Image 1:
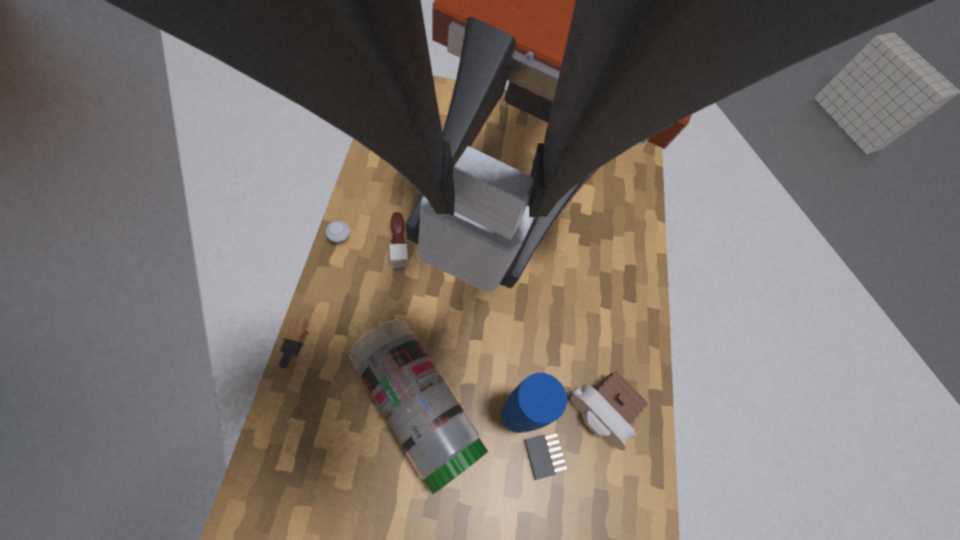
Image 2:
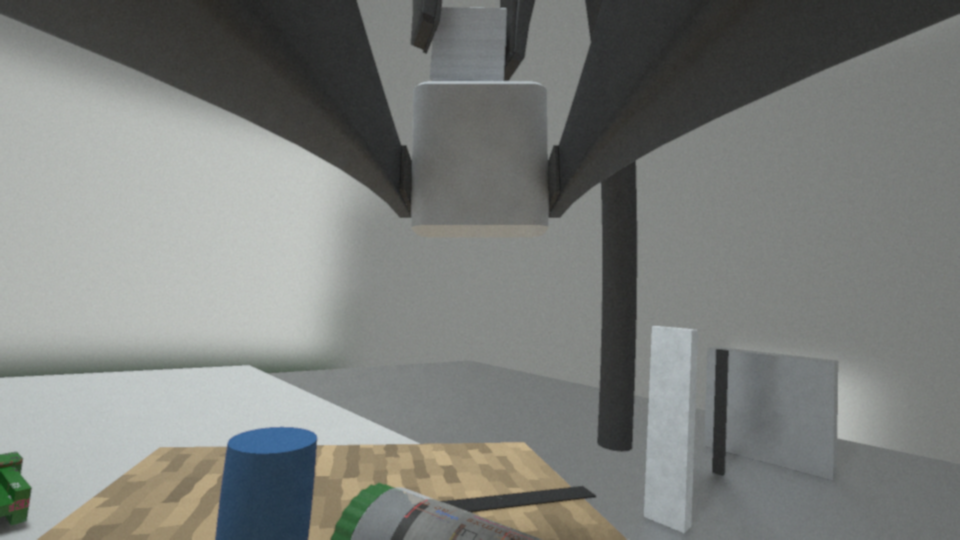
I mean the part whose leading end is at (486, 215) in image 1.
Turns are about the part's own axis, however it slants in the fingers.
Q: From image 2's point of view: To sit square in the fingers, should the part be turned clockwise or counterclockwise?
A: clockwise
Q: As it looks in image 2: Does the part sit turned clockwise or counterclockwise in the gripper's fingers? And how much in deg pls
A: counterclockwise, 25°
